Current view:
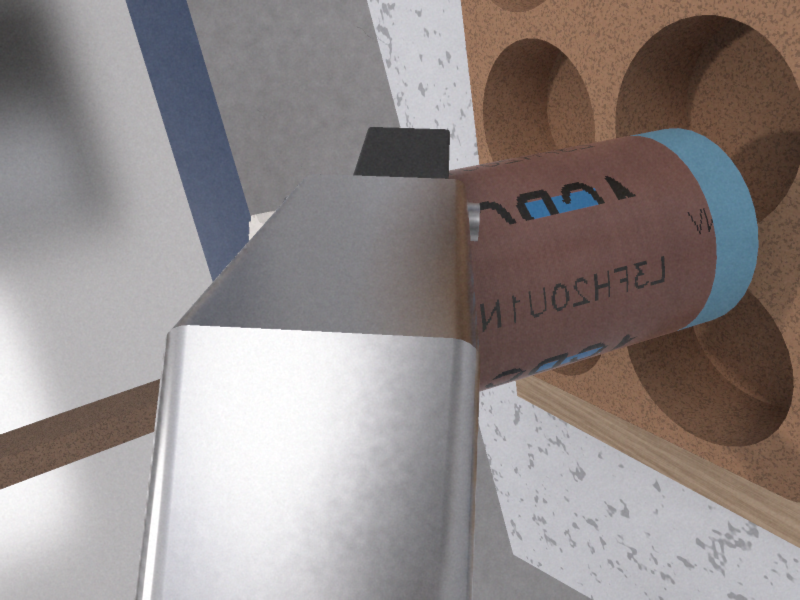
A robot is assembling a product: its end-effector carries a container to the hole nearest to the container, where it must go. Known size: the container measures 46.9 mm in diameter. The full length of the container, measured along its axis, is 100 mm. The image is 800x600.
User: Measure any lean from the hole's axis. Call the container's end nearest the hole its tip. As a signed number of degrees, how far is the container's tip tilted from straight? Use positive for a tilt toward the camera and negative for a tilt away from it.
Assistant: +7°
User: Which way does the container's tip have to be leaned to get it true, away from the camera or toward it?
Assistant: Away
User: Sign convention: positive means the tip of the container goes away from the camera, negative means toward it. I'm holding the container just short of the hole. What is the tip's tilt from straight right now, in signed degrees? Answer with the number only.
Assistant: -7
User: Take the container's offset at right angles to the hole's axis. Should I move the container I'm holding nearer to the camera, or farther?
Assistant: I should move it nearer.
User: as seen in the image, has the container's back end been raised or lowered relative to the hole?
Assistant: it's been raised.
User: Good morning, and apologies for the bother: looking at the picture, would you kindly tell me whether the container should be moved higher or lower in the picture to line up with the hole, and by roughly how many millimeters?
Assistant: Higher, by 20.7 mm
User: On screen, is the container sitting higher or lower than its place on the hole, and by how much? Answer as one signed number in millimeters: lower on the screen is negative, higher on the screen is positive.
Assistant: -20.7 mm
